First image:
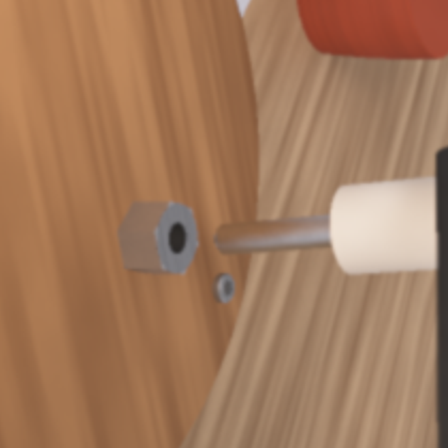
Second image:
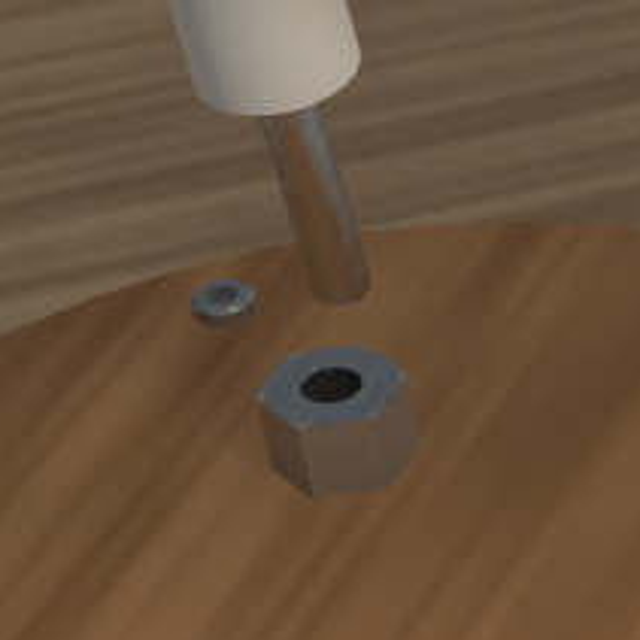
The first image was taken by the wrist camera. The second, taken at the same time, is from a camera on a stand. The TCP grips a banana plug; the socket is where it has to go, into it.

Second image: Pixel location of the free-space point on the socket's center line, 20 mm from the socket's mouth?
(280, 138)
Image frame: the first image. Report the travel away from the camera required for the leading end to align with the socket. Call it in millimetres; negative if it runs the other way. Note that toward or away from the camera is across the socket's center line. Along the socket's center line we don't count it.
3
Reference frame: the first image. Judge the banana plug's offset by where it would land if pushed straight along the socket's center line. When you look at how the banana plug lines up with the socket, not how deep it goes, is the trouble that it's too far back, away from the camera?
No
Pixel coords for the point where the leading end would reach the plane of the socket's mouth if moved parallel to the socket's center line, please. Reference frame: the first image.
(163, 239)
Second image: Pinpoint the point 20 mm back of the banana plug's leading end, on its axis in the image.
(269, 42)
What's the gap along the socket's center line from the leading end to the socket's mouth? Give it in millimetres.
9 mm
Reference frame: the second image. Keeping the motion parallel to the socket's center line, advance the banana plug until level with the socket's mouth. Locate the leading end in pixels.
(364, 400)
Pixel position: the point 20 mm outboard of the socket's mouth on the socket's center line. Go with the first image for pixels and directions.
(309, 239)
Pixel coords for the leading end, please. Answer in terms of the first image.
(220, 239)
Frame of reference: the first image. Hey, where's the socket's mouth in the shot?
(177, 238)
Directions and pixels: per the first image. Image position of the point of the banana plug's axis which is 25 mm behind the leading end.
(403, 225)
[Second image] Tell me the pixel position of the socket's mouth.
(331, 385)
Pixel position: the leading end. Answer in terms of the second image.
(344, 294)
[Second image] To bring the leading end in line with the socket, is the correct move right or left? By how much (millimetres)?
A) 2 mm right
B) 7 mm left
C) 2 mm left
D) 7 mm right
C
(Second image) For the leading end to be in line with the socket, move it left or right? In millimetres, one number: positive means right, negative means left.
-2
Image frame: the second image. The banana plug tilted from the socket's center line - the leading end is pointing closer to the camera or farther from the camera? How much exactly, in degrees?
Farther, 1 degree
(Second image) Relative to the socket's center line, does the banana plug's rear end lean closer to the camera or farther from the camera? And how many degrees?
Closer, 1 degree
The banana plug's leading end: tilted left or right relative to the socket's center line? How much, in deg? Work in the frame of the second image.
Right, 4 degrees
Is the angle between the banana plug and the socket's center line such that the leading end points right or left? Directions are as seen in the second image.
Right
